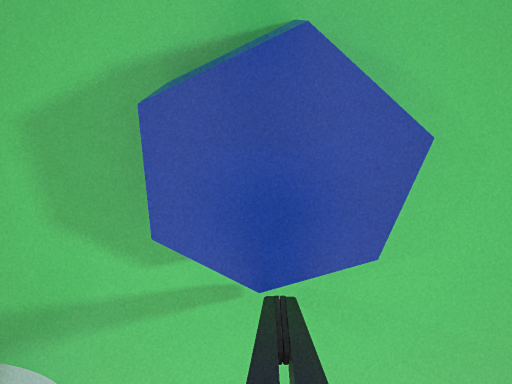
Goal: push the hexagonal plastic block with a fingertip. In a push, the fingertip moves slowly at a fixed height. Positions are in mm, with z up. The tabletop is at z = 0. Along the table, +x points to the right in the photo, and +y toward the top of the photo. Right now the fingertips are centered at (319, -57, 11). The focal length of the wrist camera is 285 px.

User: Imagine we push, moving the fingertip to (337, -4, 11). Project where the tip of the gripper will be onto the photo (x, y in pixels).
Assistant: (339, 203)

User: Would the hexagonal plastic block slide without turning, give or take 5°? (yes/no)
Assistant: no
